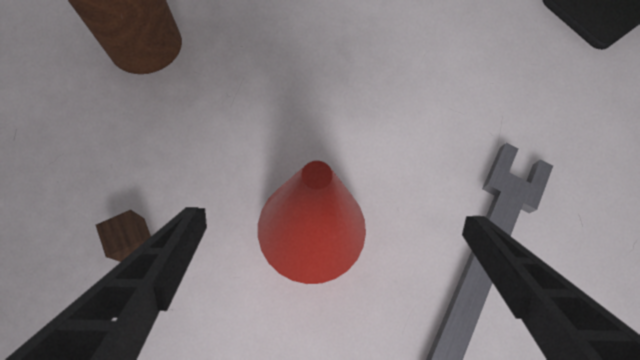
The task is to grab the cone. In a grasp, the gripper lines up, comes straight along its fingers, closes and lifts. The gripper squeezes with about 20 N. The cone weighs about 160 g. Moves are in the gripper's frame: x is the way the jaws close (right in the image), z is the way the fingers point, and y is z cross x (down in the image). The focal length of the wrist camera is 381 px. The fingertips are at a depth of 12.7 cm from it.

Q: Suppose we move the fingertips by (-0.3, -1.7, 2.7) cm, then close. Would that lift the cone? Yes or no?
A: No
